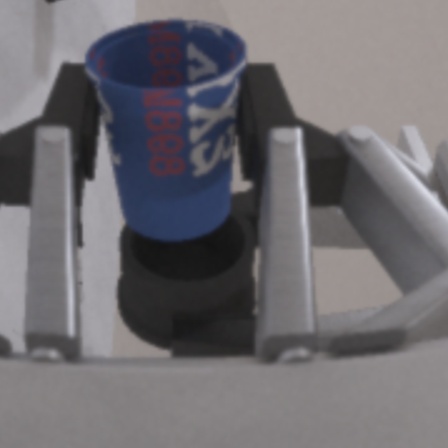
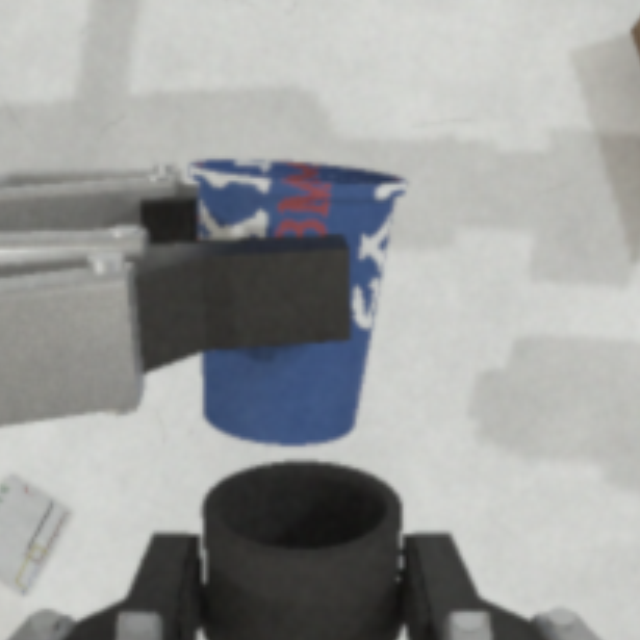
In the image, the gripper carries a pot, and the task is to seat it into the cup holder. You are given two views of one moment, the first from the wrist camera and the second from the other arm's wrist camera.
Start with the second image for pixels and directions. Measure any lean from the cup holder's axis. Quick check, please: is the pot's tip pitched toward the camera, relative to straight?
Yes
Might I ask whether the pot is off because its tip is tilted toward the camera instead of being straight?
Yes
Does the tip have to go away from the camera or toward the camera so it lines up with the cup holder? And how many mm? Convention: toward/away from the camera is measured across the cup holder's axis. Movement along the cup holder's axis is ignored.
3 mm toward
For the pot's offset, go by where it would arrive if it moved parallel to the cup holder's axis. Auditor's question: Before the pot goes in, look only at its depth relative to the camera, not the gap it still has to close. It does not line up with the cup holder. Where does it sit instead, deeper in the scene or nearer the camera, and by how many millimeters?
Deeper in the scene, 3 mm
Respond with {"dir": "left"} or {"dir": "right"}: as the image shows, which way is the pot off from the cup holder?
{"dir": "left"}
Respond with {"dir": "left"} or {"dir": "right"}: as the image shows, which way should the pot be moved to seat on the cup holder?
{"dir": "right"}
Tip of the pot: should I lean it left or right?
Right.
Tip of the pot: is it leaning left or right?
Left.
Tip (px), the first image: (175, 205)
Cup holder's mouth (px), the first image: (187, 239)
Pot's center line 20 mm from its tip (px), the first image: (171, 137)
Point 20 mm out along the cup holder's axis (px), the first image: (188, 182)
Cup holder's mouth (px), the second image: (302, 504)
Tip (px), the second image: (279, 416)
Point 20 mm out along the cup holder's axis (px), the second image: (302, 400)
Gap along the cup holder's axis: 16 mm
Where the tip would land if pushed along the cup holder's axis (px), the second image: (279, 496)
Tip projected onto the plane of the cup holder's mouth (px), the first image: (175, 250)
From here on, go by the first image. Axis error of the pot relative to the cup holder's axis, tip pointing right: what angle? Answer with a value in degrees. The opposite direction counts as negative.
3
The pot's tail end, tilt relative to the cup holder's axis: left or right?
Left
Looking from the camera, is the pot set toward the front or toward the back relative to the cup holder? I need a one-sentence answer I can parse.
It is set toward the front.
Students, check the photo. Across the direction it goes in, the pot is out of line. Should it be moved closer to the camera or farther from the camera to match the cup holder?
Farther
